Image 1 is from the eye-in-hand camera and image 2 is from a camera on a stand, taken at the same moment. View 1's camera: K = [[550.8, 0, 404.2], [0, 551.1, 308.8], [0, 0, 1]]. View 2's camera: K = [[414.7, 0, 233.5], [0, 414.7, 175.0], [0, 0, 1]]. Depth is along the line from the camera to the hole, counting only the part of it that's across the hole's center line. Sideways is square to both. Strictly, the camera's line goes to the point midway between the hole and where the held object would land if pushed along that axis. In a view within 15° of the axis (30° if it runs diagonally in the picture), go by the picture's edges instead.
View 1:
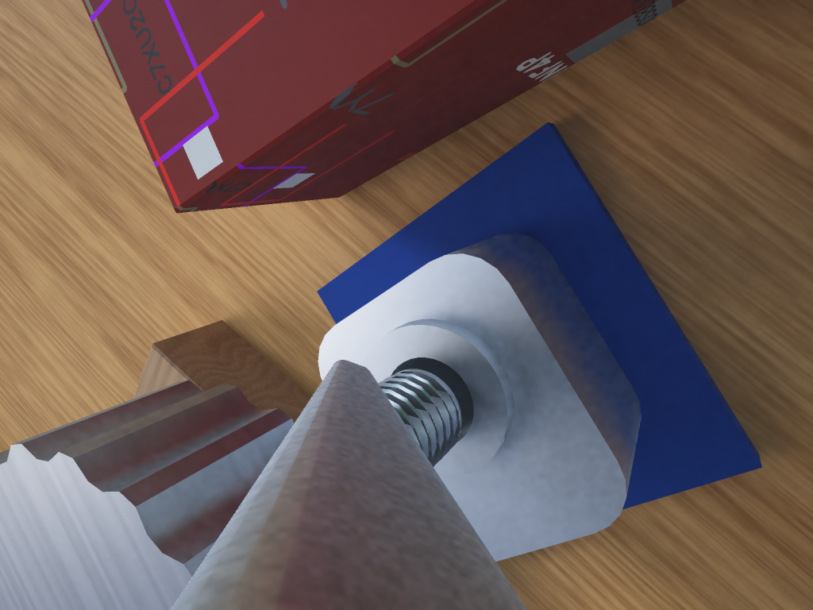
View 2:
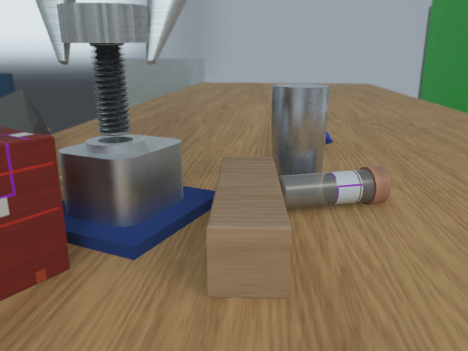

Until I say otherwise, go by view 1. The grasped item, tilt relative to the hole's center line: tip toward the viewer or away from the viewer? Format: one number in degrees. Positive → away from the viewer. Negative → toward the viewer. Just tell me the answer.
0
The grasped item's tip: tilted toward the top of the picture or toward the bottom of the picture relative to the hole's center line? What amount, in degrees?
down, 3 deg
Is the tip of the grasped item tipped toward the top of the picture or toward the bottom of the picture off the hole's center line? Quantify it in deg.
down, 3 deg
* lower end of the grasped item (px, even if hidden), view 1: (420, 411)
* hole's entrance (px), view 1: (428, 403)
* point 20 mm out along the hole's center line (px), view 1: (371, 455)
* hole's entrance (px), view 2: (115, 139)
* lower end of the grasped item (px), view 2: (115, 132)
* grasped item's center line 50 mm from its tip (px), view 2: (104, 23)
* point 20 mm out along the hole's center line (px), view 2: (112, 98)
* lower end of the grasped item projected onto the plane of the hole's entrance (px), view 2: (115, 139)
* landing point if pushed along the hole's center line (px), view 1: (429, 403)
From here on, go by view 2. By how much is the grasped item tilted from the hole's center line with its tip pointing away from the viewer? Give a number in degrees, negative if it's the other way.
2
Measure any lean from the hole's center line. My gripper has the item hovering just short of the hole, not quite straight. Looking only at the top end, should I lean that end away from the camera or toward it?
Away from the camera.
